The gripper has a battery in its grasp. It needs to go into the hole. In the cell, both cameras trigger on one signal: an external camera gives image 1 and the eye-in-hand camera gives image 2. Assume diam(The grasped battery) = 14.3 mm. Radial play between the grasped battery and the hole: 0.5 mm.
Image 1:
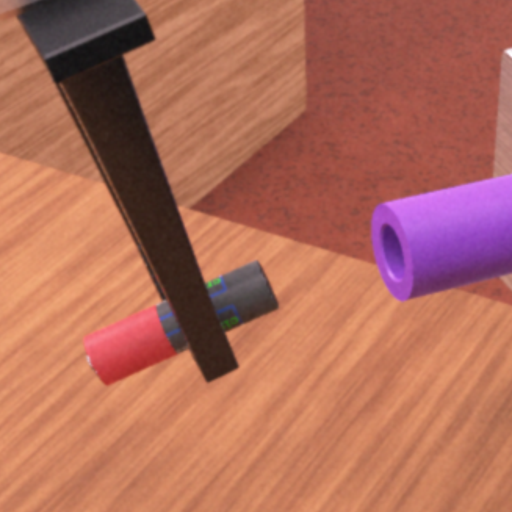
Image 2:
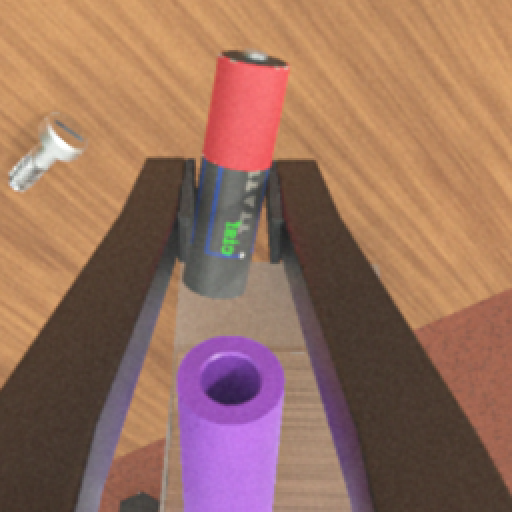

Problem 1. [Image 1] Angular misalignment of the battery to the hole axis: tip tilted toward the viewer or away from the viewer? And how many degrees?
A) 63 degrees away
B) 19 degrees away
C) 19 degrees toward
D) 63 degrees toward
C
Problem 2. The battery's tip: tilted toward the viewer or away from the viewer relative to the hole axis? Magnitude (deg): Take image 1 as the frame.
toward, 19 degrees
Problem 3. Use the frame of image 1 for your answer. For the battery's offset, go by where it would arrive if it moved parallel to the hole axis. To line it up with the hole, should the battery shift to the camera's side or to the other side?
the other side
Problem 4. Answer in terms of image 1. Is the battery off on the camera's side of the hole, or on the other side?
the camera's side
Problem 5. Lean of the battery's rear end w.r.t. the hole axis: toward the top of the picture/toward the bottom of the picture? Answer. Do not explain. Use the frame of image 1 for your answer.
down
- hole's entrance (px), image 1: (391, 252)
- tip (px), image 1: (268, 283)
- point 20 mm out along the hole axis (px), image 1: (324, 268)
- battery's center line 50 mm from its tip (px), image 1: (95, 361)
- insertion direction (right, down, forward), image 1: [0.91, -0.25, 0.34]
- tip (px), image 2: (213, 284)
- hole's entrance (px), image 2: (230, 378)
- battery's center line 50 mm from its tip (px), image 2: (254, 58)
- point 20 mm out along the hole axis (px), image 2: (231, 327)
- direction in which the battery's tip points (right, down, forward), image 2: [-0.16, 0.92, 0.36]
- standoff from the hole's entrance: 37.5 mm
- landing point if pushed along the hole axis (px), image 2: (213, 386)
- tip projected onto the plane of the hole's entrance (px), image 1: (398, 252)
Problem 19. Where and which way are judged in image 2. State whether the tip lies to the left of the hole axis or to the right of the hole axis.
left
